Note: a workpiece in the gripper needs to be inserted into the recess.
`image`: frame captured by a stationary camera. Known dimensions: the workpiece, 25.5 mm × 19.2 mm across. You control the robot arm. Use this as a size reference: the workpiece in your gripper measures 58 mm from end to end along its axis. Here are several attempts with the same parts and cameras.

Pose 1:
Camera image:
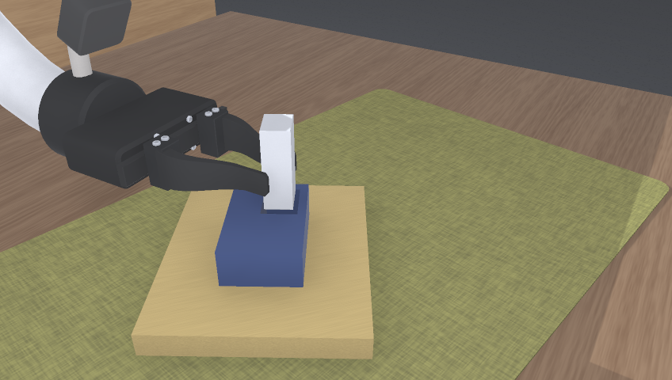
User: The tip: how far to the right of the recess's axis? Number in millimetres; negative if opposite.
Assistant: 0
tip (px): [280, 199]
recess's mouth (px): [280, 201]

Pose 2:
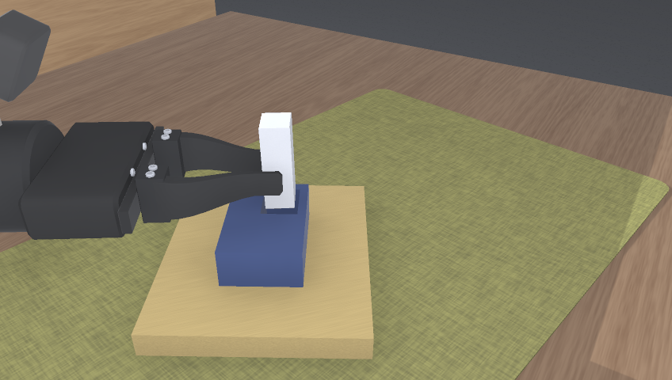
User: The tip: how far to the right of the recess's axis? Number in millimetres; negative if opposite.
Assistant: 0
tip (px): [281, 198]
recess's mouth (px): [280, 201]

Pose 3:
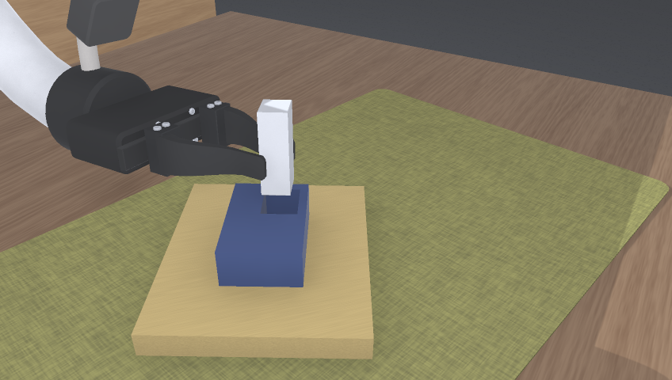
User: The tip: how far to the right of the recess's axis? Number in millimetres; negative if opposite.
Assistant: -1
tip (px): [278, 186]
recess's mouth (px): [280, 201]
